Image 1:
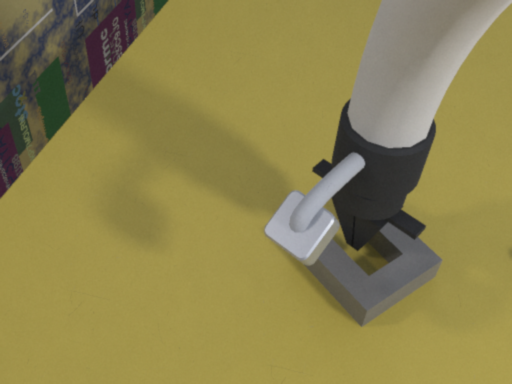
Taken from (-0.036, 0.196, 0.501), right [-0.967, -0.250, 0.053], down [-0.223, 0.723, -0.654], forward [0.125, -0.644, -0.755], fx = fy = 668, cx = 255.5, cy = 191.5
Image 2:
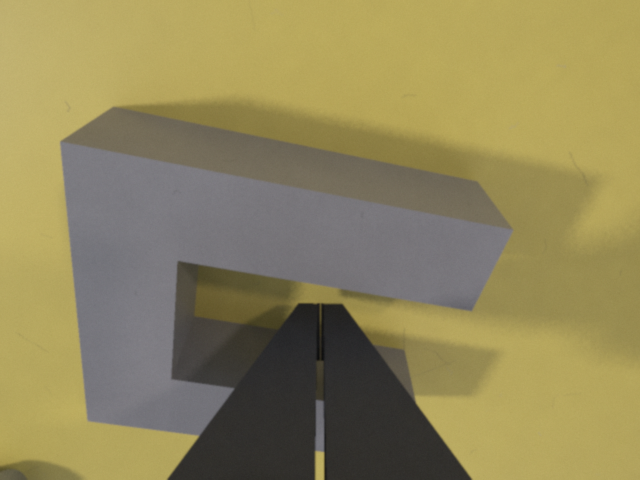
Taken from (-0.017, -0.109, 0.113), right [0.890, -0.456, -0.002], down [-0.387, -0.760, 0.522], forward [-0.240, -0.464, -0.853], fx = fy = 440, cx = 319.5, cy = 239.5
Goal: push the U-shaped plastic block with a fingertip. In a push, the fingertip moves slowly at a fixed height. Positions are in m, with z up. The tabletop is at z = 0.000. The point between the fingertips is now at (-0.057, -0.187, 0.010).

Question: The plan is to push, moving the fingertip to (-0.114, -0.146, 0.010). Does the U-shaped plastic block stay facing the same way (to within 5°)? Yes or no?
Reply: Yes
